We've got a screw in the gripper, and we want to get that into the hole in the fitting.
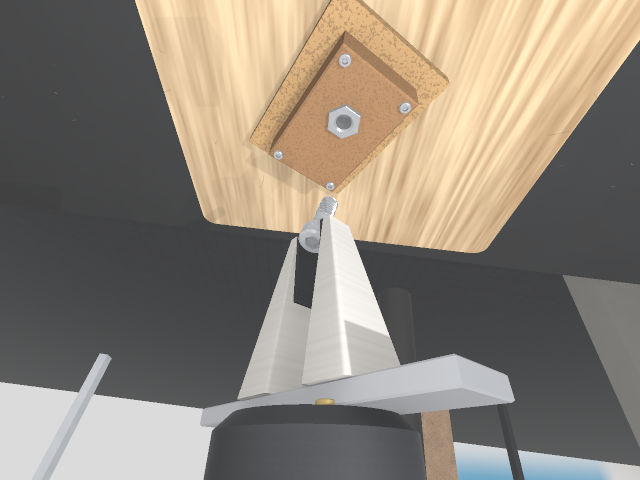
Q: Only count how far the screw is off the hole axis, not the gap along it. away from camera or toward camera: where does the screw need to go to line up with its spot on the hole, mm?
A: away from camera, 1.7 mm
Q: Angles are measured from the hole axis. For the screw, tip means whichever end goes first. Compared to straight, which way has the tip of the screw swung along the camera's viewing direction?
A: Away from the camera
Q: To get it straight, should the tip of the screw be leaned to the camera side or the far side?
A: Lean it 8° to the camera side.
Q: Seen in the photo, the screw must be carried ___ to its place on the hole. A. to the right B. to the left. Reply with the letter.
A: A
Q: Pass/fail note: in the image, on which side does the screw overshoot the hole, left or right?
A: Left
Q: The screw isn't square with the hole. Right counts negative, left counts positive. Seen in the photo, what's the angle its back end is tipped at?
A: 10°
